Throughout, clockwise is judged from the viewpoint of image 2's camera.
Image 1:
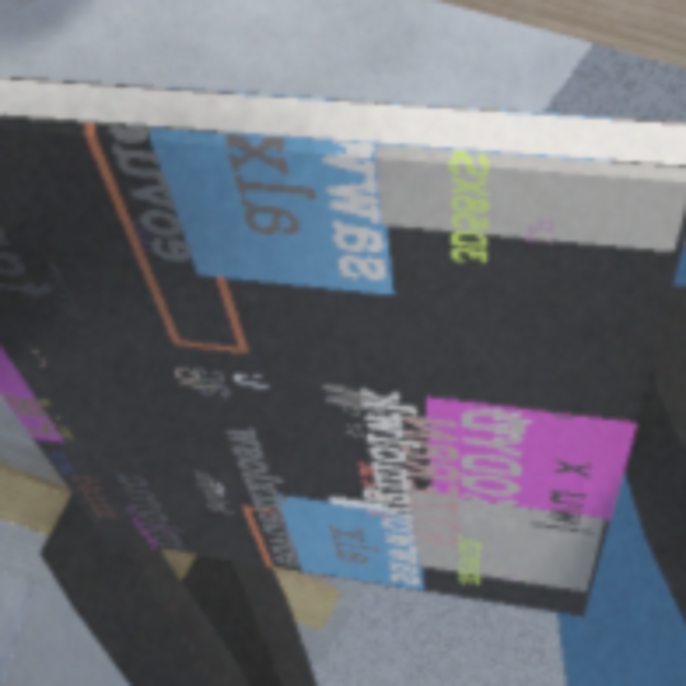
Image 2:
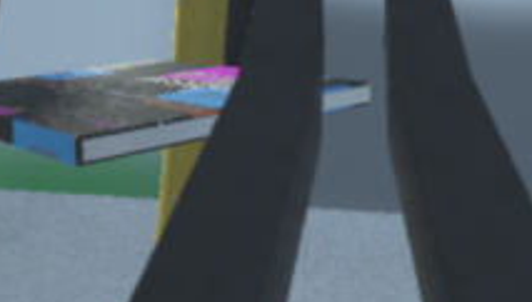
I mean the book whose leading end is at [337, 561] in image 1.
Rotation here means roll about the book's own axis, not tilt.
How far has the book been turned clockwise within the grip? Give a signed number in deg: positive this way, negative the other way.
-11.9

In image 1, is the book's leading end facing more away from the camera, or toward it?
away

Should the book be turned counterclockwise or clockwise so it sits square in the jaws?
clockwise
